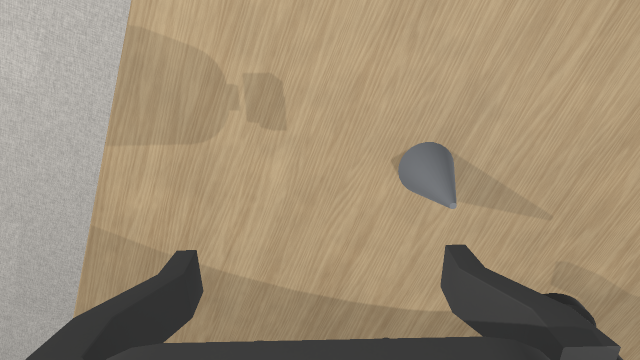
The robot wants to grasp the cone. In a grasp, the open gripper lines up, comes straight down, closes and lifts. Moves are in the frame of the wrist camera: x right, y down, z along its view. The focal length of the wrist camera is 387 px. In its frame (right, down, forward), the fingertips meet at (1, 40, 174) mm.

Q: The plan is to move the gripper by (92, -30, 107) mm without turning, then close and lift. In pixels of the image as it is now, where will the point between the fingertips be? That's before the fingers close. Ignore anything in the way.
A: (447, 193)

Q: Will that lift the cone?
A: Yes
